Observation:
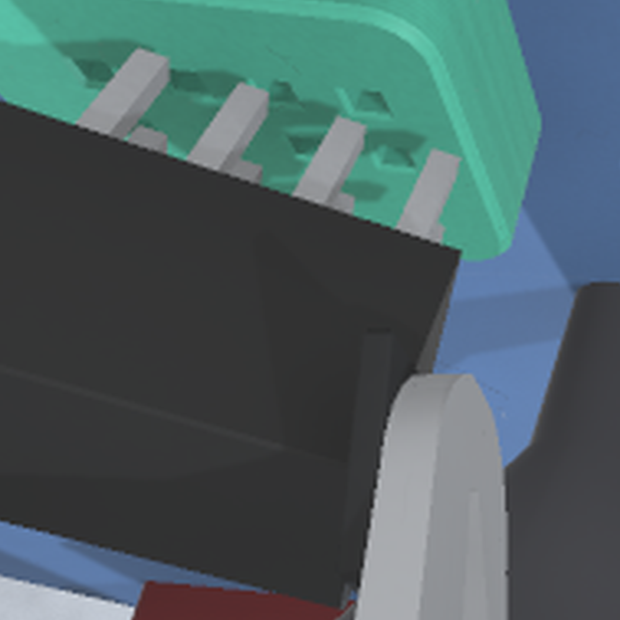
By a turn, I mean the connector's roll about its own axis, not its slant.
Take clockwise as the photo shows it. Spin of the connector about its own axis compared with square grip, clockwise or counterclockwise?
clockwise
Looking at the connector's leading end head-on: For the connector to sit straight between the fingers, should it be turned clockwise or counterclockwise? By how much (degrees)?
clockwise, 21.6°
